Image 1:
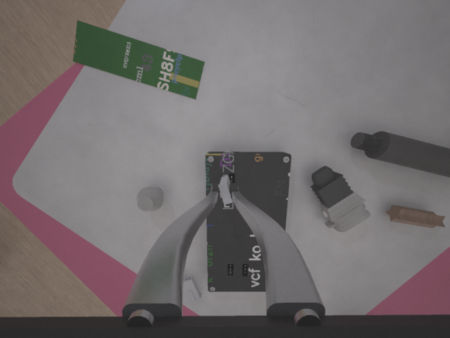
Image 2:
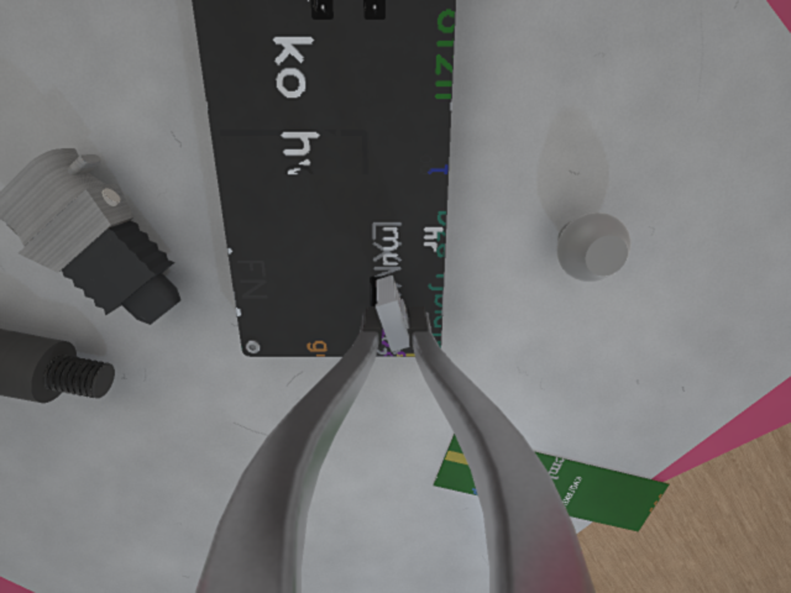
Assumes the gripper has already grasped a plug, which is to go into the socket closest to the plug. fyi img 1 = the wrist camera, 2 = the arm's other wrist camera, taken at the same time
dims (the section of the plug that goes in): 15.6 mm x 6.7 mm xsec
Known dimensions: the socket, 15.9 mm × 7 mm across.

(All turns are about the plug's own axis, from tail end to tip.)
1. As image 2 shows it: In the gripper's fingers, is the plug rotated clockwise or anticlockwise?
Anticlockwise
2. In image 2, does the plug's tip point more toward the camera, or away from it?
Away
